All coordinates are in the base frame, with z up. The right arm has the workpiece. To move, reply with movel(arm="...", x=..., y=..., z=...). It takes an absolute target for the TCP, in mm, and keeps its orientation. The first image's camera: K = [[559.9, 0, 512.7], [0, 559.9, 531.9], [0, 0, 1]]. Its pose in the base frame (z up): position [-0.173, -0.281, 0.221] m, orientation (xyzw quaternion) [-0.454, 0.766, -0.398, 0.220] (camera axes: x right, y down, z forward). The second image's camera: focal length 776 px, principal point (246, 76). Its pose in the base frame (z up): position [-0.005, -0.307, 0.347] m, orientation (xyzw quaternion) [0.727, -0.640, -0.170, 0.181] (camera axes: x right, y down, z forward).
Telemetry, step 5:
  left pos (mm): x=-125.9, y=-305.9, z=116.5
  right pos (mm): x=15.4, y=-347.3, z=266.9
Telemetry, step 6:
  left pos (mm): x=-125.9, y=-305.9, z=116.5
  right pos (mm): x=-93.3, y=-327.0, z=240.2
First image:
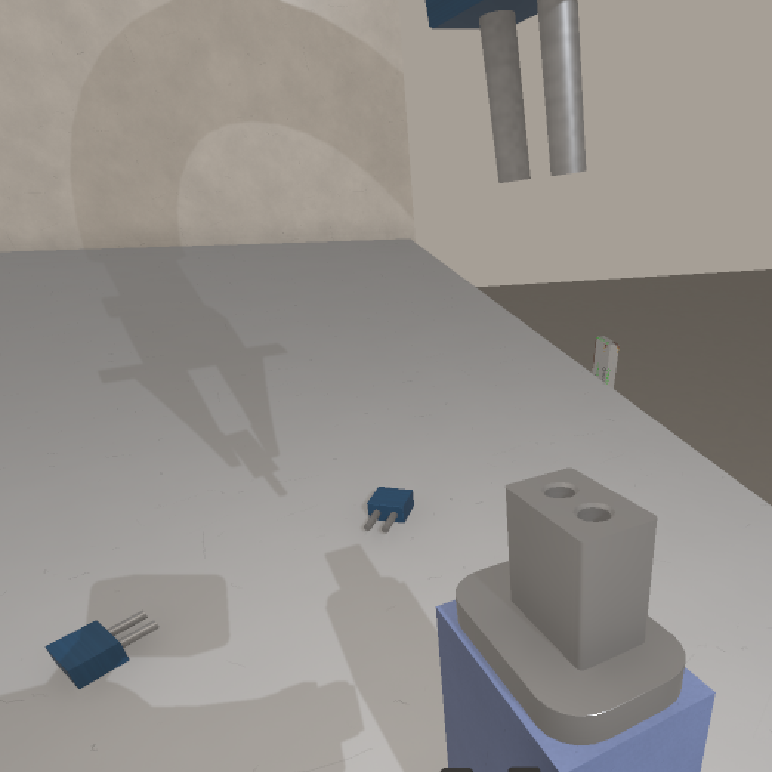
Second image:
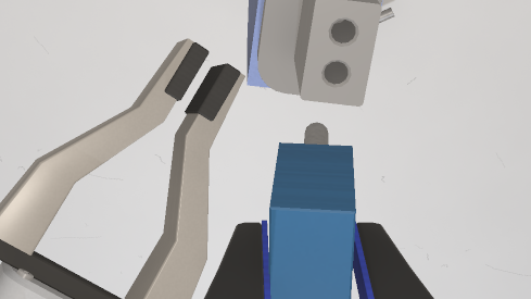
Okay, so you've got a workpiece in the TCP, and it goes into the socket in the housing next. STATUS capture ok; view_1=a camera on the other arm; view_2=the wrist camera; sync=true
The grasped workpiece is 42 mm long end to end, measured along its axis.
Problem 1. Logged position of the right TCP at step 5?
x=15.4, y=-347.3, z=266.9
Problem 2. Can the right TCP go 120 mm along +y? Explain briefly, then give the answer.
Now at x=-93.3, y=-327.0, z=240.2
Move by x=0.0, y=120.0, z=0.0
x: -93.3 + 0.0 = -93.3
y: -327.0 + 120.0 = -207.0
z: 240.2 + 0.0 = 240.2
Answer: movel(arm="right", x=-93.3, y=-207.0, z=240.2)
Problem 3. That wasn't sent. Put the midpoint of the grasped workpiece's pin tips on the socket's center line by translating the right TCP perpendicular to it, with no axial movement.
movel(arm="right", x=-88.7, y=-337.6, z=239.6)
